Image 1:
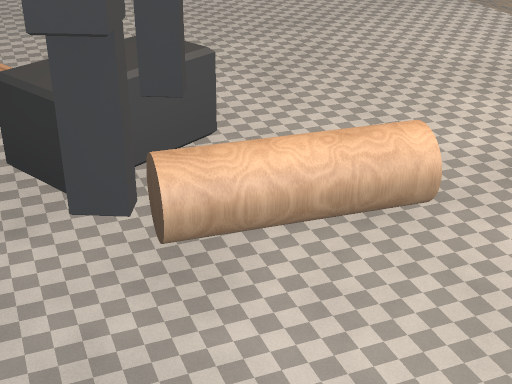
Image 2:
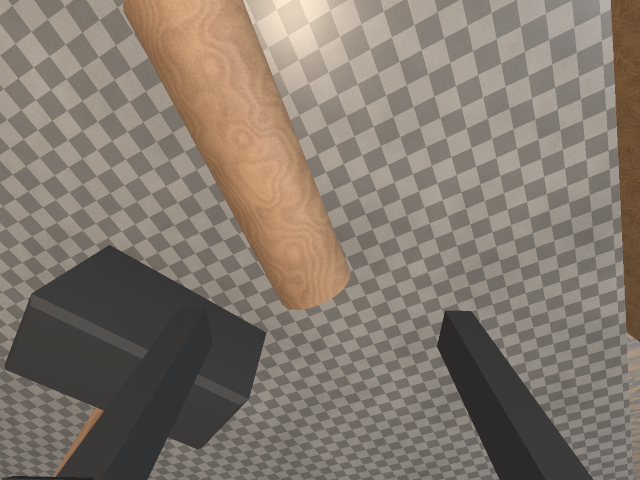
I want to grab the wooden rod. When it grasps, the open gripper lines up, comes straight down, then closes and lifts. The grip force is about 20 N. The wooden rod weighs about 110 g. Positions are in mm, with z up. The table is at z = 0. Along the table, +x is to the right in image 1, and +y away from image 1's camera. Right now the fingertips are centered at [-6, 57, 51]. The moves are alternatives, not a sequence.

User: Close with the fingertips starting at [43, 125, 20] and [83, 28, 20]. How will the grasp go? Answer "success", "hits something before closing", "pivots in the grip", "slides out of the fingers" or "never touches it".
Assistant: success

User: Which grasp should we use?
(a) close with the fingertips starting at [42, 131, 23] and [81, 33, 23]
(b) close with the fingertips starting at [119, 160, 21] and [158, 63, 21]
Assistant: (a)

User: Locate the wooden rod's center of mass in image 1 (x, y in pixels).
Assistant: [294, 178]

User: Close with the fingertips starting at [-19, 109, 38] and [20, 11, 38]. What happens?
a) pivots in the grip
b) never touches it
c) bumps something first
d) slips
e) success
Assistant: d

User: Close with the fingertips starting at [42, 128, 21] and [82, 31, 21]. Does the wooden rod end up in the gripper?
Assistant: Yes

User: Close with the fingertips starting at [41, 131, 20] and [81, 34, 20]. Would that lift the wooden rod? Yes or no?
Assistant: Yes

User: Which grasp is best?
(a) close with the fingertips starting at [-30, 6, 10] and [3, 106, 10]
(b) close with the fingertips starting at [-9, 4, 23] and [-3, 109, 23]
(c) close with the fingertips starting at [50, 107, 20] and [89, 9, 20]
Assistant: (c)

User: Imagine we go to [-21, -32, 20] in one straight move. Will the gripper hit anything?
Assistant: Yes

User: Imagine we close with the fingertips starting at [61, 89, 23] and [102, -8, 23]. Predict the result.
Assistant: A finger hits the wooden rod on the way in.

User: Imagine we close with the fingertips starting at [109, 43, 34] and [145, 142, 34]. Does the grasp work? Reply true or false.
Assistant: false

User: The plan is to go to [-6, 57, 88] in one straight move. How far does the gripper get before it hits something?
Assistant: All the way

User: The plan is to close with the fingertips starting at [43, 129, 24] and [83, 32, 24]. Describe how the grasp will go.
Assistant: It's held firmly, and lifts cleanly.

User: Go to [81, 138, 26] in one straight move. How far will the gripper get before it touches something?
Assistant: About 82 mm
